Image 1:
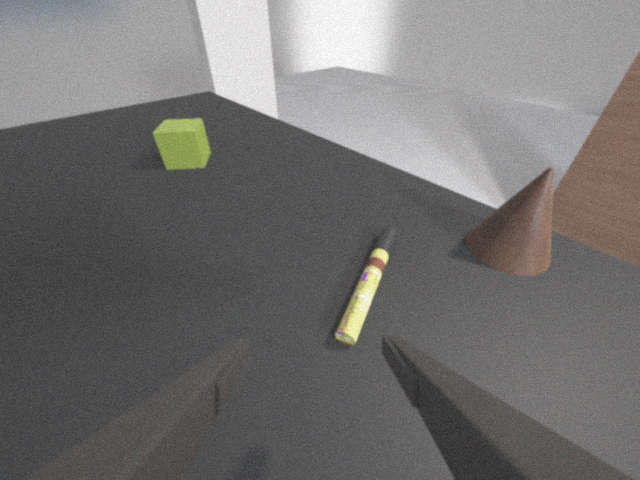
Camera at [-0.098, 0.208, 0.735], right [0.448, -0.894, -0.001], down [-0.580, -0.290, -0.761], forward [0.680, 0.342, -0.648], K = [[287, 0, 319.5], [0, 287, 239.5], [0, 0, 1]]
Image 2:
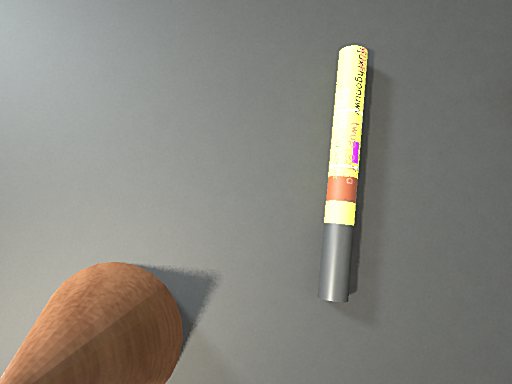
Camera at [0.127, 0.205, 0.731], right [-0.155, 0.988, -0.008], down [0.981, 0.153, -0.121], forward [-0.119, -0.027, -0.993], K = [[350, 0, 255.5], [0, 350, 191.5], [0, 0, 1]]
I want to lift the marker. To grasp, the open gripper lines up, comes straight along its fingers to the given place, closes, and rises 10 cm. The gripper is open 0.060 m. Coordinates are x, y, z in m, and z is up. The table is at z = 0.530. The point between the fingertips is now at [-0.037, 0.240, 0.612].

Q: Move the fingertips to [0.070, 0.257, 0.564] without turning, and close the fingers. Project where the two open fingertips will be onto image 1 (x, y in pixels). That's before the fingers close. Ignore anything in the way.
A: [321, 262] and [392, 261]

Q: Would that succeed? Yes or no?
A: No

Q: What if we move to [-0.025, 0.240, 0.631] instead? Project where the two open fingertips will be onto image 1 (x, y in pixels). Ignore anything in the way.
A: [261, 302] and [395, 300]

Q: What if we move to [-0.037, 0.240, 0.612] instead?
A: [251, 347] and [381, 344]
